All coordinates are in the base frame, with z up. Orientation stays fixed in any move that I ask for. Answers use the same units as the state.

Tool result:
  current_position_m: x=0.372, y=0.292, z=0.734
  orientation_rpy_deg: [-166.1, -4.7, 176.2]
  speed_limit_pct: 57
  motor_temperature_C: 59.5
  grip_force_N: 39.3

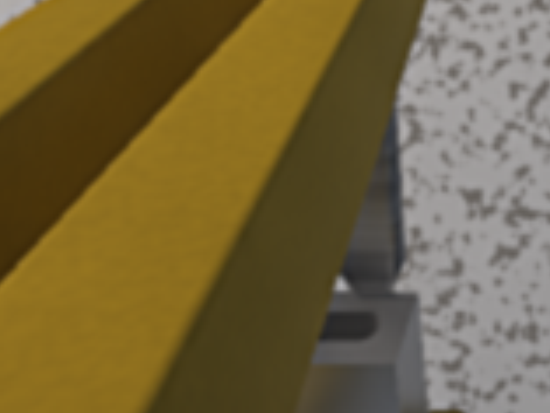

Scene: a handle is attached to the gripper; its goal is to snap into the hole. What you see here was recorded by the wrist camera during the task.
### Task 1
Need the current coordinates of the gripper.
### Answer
x=0.372, y=0.292, z=0.734
